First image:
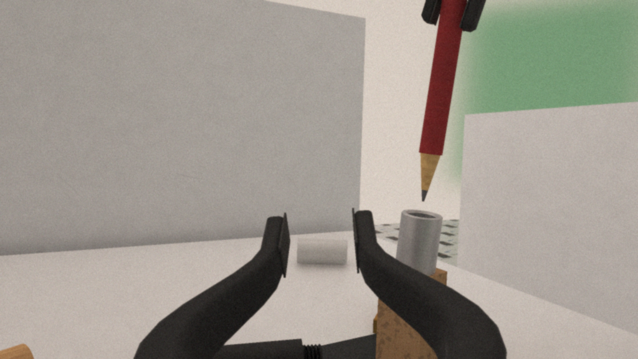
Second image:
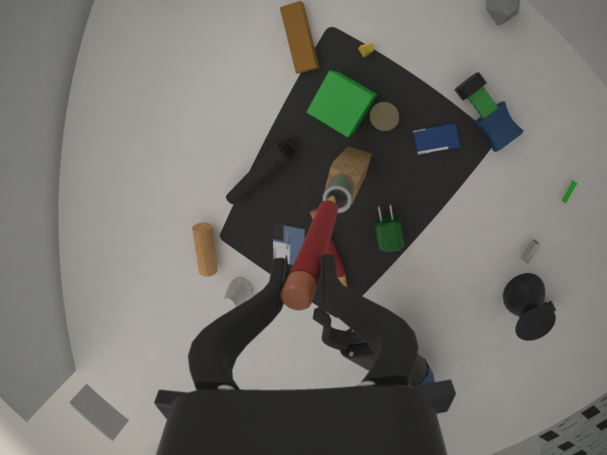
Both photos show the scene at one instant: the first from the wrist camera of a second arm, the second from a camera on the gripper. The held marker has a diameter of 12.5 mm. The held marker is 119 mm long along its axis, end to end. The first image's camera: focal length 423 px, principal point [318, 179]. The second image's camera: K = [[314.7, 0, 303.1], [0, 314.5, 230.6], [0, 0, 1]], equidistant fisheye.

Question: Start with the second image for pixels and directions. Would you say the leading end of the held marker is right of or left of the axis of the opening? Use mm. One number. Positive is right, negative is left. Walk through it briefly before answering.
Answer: Leading end at [333, 195], opening at [337, 199]
Gap along the axis ≈ 5.8 mm
Pushed straight in, it lands at [334, 192]
Its miss has a component of 4.9 px left
Scale that way ≈ 1.36 px/mm
Offset = 4.9 / 1.36 = 3.6 mm
Final answer: -3.6
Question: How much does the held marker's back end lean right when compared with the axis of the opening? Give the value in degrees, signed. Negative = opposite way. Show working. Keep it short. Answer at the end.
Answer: Leading end at [333, 195]
50 mm back along its center line: [322, 224]
If it were straight, that would be at [321, 227]
The difference has a component of 0.3 px right
At about 1.75 px/mm, that's 0.3 / 1.75 = 0.2 mm
Its back end leans asin(0.2 / 50) = 0° that way
Final answer: 0
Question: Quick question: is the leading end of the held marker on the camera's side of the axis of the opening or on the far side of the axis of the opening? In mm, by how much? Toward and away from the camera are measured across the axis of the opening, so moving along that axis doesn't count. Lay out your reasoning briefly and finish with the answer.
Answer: The second image: leading end at [333, 195], opening at [337, 199]
The first image: leading end at [422, 201], opening at [422, 214]
Let g be the gap along the axis, d the offset away from the second image's camera, and s the offset to the right in the second image
s ≈ -3.6 mm
In the second image it looks -2.1 mm out along the axis: 0.4 g + 0.92 d + 0.02 s = -2.1
In the first image it looks 6.9 mm out along the axis: 0.98 g - 0.17 d - 0.11 s = 6.9
Solving: g = 5.8 mm, d = -4.7 mm
Final answer: camera's side, 4.7 mm
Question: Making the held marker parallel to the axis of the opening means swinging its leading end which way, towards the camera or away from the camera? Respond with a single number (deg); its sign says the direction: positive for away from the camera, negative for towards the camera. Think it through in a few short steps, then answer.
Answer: If it were straight, the held marker would be seen about 23° from end-on
It's seen about 21° from end-on
Its back end leans 23 - 21 = 2° towards the camera, so its leading end points away from the camera
Final answer: -2
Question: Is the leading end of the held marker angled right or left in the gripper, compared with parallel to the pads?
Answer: right
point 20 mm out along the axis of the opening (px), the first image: [427, 177]
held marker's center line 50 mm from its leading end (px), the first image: [437, 109]
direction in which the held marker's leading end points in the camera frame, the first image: [-0.12, 0.98, 0.13]
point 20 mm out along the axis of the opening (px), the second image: [333, 211]
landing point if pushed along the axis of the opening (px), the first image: [421, 211]
